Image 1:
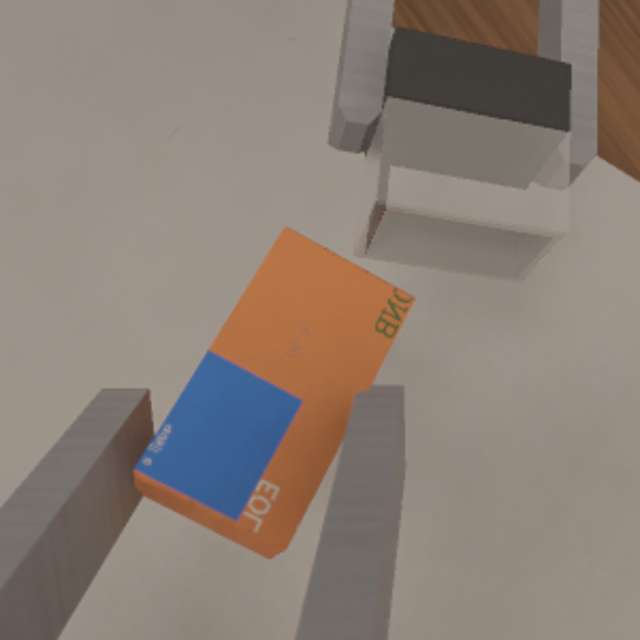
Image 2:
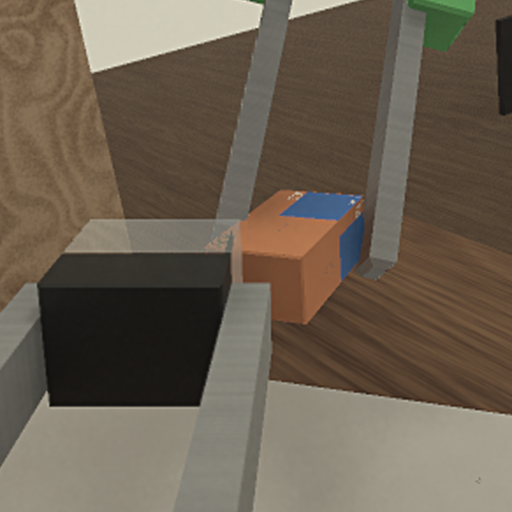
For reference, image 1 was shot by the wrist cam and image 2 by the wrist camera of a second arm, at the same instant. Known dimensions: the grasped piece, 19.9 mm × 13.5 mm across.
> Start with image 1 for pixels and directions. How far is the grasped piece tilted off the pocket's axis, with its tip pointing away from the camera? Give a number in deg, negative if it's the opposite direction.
+4
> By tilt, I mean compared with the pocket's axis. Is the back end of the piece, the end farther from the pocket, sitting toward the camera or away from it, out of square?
Toward the camera
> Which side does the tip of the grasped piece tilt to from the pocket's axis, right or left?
Right
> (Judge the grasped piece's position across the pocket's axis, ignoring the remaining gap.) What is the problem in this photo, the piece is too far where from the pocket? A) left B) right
A
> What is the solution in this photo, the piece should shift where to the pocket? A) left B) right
B
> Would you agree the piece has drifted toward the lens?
No
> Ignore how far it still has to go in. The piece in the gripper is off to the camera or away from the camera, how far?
Away from the camera, 2.9 mm.
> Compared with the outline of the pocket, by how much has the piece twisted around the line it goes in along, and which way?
Clockwise, 3°.
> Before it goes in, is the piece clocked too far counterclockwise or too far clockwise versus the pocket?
clockwise
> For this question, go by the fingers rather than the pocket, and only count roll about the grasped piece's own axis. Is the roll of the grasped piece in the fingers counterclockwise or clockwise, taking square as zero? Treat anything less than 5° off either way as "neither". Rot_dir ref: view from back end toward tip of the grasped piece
Clockwise
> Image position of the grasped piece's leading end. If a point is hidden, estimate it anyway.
[342, 277]
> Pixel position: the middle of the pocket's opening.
[455, 246]
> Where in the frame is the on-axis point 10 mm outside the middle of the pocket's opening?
[450, 313]
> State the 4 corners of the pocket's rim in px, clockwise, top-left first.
[385, 209], [553, 237], [515, 279], [364, 255]
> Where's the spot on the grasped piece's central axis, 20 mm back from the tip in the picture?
[272, 401]
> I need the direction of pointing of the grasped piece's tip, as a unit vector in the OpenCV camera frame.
[0.39, -0.79, 0.47]
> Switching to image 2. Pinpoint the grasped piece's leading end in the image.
[254, 285]
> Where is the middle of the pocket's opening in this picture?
[168, 270]
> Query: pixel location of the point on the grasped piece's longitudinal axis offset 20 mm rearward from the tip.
[295, 246]
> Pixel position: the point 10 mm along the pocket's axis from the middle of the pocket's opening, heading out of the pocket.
[178, 249]
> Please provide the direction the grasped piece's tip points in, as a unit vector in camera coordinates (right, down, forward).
[-0.35, 0.26, -0.90]
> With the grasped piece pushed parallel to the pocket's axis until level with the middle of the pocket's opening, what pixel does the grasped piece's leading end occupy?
[251, 297]
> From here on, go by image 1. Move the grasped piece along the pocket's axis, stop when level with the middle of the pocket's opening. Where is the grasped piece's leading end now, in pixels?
[346, 244]
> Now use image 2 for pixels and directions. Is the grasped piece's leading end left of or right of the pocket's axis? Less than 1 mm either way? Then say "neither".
Right
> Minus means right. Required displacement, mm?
15.6 mm
